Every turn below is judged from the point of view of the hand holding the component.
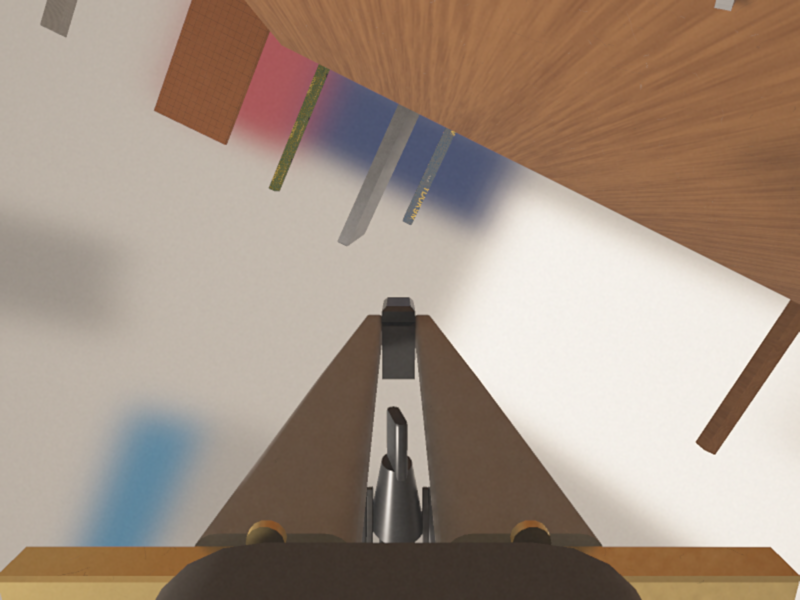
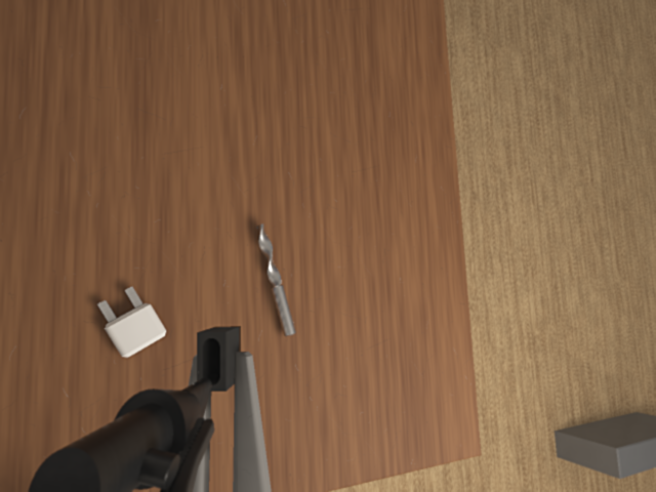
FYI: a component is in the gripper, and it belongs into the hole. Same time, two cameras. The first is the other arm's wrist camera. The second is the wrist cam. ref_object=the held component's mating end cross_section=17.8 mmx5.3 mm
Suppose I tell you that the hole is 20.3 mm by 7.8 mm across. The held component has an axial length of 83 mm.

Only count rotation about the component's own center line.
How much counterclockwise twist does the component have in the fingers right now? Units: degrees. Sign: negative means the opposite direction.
-14
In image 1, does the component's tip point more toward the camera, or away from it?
Toward
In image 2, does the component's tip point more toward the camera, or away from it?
Away
